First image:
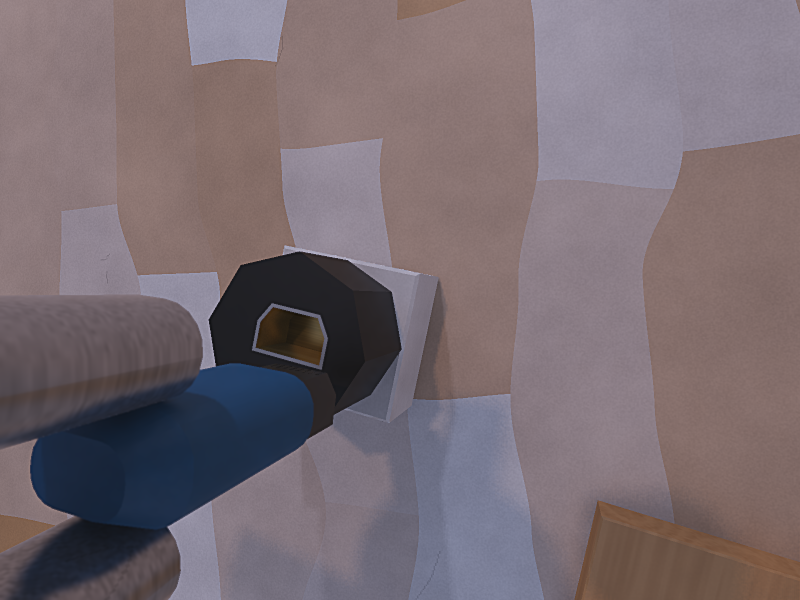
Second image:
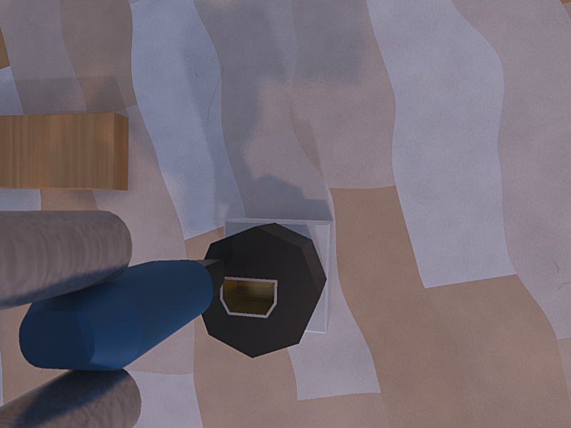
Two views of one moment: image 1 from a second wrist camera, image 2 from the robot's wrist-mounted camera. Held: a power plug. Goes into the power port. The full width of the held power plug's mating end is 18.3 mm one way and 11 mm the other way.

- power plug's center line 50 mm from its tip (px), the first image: (110, 462)
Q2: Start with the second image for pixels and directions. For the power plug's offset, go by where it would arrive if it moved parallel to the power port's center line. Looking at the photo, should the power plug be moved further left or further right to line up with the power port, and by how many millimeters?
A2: Further right, 12 mm
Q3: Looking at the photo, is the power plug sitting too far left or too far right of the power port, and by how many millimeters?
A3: Too far left, 12 mm
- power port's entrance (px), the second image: (248, 297)
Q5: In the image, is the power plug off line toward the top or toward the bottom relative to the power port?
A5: Toward the top
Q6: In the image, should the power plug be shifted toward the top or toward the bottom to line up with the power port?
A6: Toward the bottom
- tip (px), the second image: (197, 277)
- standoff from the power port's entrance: 15 mm
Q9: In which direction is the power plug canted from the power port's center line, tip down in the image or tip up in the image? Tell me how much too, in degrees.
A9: 0.0°
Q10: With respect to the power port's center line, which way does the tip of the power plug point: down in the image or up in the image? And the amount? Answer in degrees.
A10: 0.0°
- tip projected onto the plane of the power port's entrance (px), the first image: (327, 381)
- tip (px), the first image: (298, 392)
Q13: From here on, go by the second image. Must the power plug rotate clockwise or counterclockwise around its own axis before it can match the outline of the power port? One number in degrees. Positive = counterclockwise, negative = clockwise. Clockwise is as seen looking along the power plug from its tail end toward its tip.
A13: -4.9
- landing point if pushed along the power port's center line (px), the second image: (215, 269)
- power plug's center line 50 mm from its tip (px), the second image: (78, 330)
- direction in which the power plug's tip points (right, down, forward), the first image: [0.29, 0.00, 0.96]
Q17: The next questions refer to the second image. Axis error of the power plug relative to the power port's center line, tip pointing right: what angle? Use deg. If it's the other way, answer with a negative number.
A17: 0.0
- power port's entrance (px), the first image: (290, 334)
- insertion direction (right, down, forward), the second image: [0.19, -0.02, 0.98]
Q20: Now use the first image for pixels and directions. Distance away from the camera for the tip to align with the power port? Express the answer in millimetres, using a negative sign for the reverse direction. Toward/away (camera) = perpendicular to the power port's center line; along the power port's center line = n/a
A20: +7
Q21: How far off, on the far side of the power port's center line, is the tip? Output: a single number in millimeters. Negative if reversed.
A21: -7
